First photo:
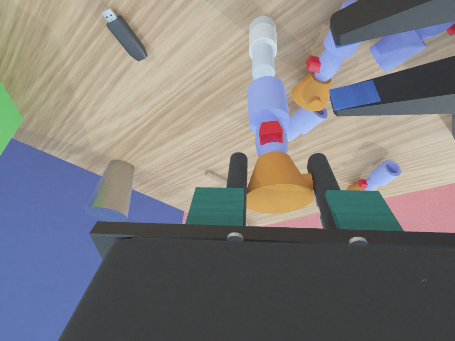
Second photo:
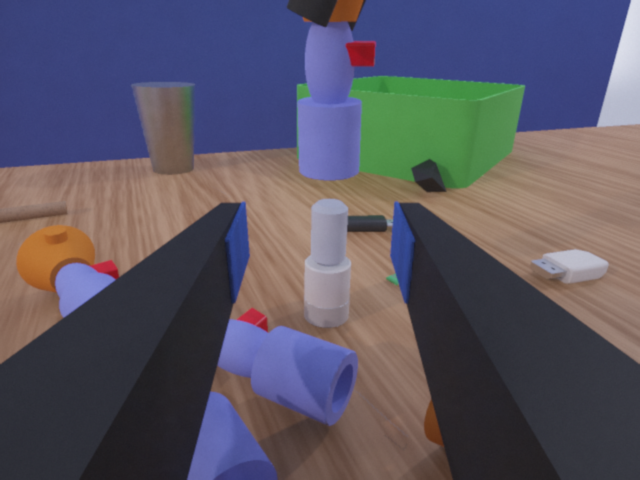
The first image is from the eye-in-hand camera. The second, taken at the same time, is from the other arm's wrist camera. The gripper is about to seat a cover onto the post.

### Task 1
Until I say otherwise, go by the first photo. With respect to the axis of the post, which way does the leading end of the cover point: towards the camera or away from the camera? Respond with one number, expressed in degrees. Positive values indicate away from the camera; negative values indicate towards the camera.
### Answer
-1
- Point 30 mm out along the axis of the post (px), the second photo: [332, 120]
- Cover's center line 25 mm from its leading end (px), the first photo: [269, 124]
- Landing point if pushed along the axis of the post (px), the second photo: [328, 203]
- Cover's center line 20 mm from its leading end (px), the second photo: [329, 113]
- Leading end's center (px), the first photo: [265, 91]
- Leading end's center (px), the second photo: [329, 170]
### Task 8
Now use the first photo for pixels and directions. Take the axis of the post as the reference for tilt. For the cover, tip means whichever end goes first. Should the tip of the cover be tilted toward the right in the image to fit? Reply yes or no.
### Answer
yes
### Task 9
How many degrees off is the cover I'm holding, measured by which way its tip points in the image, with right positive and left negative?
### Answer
-3°
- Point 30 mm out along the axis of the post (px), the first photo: [264, 112]
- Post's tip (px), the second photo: [330, 202]
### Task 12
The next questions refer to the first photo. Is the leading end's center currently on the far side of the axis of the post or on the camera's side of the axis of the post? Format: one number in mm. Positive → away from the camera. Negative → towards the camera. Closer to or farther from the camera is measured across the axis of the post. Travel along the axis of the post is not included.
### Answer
0.5
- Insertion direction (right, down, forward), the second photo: [-0.02, 0.91, 0.41]
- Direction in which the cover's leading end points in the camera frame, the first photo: [0.00, -0.86, 0.51]
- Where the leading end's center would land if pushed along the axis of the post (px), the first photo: [265, 76]
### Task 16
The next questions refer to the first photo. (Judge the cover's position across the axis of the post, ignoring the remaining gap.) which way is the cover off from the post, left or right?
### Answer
right
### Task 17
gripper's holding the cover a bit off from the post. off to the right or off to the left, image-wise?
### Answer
to the right
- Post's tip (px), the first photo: [263, 76]
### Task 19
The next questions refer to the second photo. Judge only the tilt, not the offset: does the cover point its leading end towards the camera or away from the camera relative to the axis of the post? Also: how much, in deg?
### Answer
3 degrees away
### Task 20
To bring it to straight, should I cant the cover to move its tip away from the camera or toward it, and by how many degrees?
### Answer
Tip toward the camera, 3°
